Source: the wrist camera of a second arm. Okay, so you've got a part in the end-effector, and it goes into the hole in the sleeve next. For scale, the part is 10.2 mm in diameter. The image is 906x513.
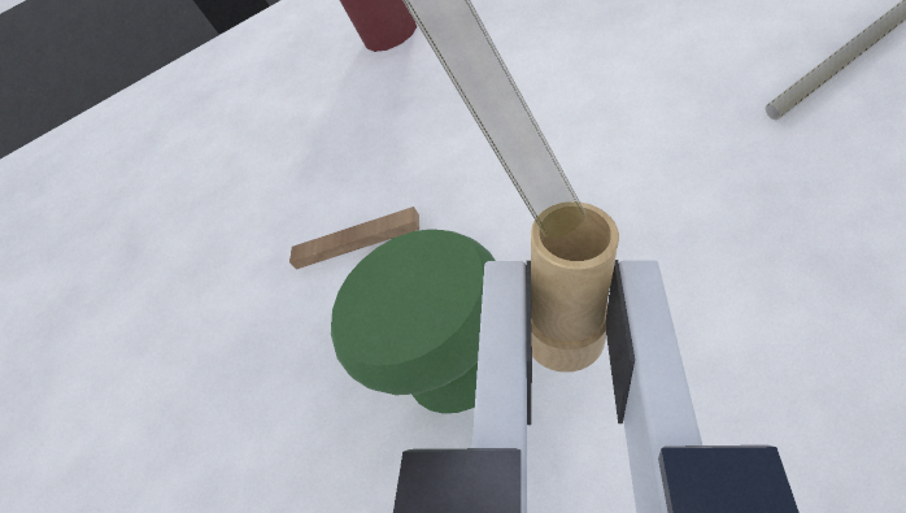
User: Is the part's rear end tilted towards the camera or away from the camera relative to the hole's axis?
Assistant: away

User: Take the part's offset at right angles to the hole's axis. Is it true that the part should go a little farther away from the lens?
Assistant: Yes

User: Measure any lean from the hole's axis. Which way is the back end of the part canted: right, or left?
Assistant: It's canted left.

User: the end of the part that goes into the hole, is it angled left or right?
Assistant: right

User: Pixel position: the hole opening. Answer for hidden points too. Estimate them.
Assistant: (575, 232)

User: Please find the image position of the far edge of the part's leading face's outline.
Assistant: (568, 209)

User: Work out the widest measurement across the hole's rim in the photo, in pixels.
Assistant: 72 px

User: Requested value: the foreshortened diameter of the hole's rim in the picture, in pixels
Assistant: 55 px

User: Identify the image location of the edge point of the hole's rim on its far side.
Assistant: (577, 206)

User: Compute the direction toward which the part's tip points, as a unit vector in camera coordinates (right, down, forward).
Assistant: [0.46, 0.74, 0.49]

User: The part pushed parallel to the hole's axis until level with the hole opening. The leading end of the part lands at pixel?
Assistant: (563, 234)

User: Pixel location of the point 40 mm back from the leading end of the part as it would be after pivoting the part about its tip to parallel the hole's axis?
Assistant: (576, 59)
